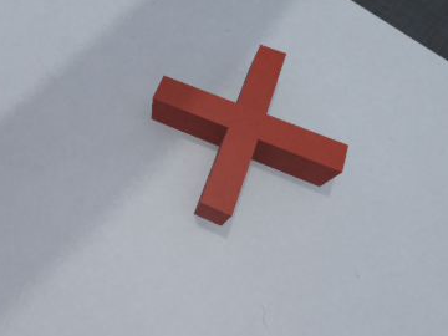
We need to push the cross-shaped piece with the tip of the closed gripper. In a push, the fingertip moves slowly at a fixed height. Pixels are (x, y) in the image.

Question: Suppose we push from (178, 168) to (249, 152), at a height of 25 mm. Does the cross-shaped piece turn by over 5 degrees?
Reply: Yes
